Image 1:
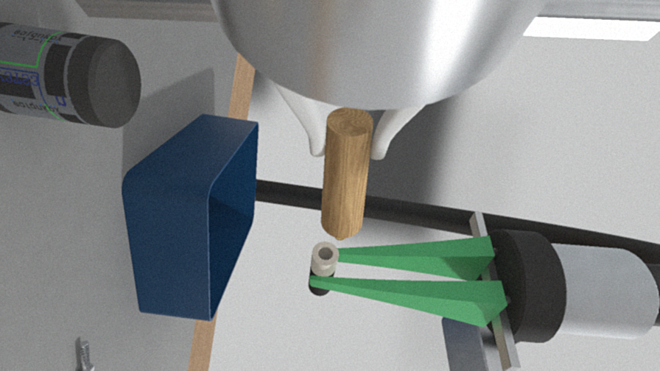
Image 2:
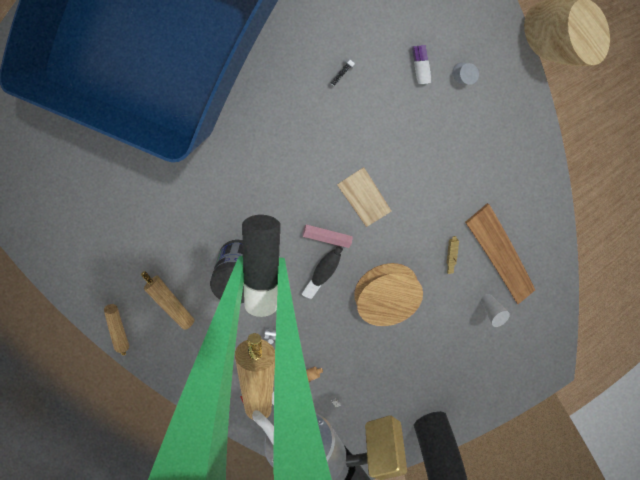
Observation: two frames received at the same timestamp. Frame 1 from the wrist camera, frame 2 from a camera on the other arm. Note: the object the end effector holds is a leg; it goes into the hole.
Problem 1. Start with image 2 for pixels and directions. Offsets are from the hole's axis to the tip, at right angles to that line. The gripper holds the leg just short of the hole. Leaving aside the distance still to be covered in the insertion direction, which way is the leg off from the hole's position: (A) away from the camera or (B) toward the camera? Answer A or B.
B
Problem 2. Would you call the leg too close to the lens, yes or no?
Yes
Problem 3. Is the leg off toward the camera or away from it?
toward
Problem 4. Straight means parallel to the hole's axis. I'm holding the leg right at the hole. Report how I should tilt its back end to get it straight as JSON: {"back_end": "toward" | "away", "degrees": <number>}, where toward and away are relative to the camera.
{"back_end": "toward", "degrees": 4.4}
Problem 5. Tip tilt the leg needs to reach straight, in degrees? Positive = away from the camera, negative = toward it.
+4.4°
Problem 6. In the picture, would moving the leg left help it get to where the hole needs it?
No
